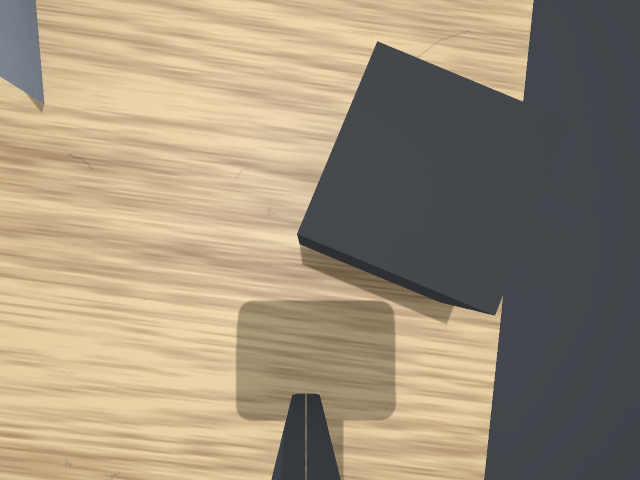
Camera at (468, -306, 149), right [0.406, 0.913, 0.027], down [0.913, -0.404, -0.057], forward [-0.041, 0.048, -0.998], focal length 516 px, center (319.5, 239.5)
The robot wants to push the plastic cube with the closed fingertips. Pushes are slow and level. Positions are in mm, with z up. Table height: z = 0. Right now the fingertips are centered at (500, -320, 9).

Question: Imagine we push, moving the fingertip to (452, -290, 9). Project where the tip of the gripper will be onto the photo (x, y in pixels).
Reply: (337, 193)

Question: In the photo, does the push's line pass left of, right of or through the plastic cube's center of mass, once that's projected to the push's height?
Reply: Left of it

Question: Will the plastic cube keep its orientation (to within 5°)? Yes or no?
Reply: No

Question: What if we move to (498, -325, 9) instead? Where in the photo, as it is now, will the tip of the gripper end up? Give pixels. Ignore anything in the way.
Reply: (286, 402)

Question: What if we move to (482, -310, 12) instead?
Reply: (311, 323)
